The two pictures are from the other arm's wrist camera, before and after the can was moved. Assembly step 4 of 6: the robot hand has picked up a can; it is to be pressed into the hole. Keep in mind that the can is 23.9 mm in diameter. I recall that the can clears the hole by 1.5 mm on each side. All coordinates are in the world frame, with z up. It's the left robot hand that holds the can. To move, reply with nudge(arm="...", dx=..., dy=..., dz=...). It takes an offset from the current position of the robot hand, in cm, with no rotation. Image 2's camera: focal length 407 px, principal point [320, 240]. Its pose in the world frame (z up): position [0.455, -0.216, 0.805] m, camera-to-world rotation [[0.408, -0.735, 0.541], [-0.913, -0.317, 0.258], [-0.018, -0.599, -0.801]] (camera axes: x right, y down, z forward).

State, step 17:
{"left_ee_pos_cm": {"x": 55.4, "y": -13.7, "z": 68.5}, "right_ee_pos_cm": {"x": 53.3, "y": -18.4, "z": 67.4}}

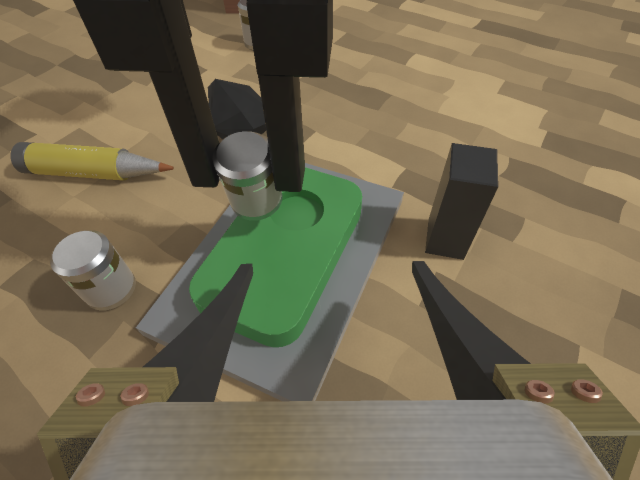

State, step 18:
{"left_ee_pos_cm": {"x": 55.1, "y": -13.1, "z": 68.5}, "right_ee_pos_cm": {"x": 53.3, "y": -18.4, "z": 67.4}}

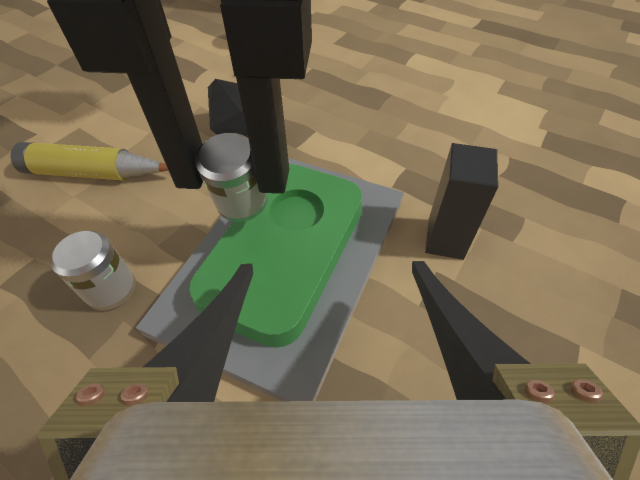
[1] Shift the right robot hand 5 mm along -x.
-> nudge(arm="right", dx=-0.5, dy=0.0, dz=0.0)
